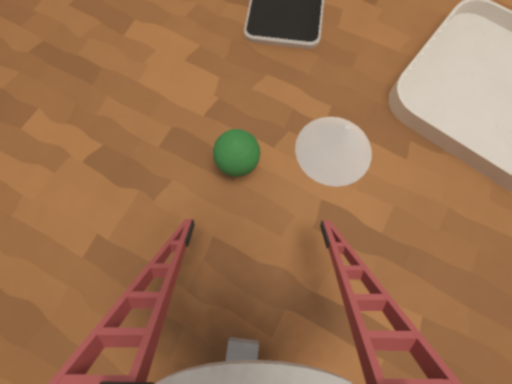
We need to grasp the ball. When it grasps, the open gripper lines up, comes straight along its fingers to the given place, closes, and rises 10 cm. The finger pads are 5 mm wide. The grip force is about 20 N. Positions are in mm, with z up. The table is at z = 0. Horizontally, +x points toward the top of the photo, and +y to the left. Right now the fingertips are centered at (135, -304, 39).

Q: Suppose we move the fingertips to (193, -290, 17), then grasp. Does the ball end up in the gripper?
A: Yes

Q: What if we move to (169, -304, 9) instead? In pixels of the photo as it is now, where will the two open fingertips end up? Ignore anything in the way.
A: (205, 188) and (309, 189)

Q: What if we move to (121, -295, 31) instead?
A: (182, 245) and (305, 246)
